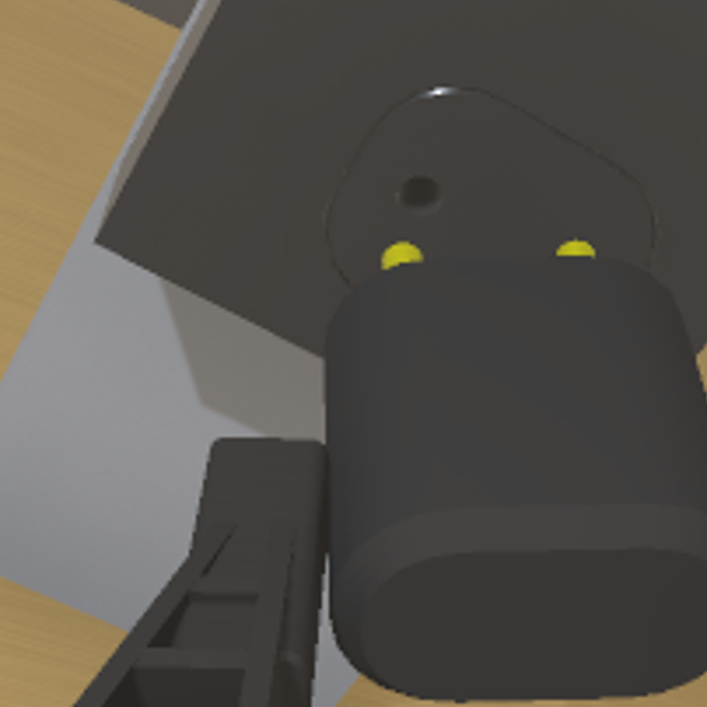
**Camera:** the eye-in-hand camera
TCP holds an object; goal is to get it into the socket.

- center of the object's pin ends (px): [488, 256]
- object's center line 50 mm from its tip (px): [538, 559]
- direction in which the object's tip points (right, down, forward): [-0.05, -0.66, 0.75]
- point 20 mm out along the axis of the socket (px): [493, 326]
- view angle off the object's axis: 31.9 degrees

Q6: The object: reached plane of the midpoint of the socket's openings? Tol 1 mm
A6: no
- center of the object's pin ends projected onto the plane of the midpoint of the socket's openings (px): [487, 213]

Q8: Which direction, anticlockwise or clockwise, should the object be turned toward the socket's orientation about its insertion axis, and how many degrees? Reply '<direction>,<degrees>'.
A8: clockwise,29.8

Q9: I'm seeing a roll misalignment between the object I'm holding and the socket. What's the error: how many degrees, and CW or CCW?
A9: 29.8° CCW

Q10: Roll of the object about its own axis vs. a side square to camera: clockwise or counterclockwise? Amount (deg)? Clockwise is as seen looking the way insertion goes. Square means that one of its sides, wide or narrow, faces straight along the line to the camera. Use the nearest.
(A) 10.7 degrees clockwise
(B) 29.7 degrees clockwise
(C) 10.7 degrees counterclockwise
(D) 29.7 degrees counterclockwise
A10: A

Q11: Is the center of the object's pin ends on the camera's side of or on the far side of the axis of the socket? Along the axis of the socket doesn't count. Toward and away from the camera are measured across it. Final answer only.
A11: camera's side

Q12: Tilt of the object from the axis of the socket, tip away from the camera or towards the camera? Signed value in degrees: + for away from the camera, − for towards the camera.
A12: -2.7

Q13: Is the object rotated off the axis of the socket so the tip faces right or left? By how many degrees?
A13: left, 4.2 degrees

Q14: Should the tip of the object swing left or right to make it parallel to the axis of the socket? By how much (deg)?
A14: right, 4.2 degrees
